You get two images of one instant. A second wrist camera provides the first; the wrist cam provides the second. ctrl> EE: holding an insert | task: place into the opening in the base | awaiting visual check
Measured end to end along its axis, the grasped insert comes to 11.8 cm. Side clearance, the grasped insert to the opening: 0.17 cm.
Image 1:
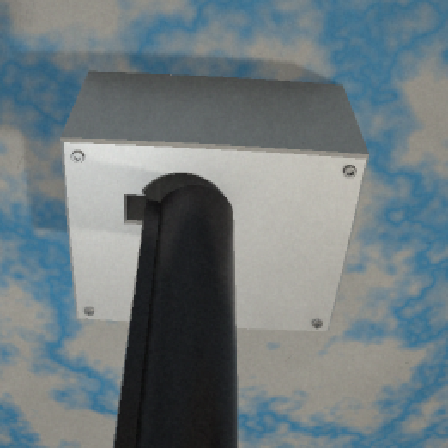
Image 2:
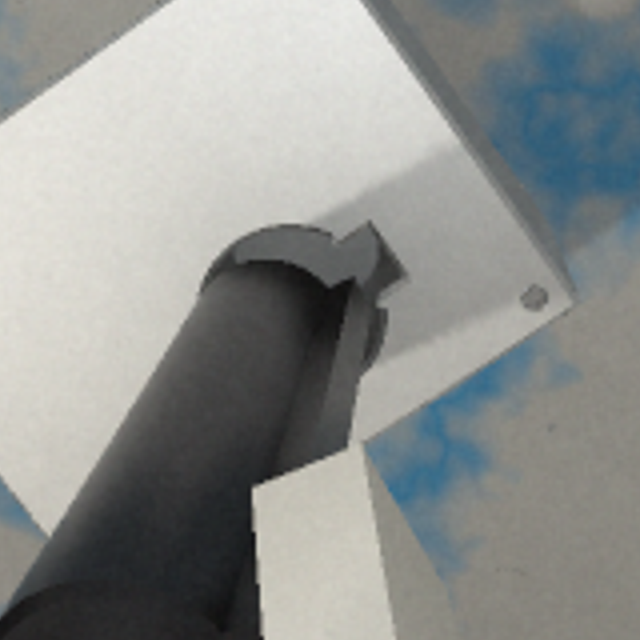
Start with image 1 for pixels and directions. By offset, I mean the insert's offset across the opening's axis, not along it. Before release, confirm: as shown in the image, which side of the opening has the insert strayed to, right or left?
Right
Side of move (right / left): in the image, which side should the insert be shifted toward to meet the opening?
Left
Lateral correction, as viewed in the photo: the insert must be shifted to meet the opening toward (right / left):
Left
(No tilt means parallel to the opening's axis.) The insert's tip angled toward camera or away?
toward
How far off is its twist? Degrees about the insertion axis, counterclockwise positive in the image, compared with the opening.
-9.9
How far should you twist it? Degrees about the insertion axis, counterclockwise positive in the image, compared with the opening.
+9.9
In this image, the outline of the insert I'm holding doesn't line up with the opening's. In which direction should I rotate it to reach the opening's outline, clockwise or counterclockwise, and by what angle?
Counterclockwise, 9.9°.
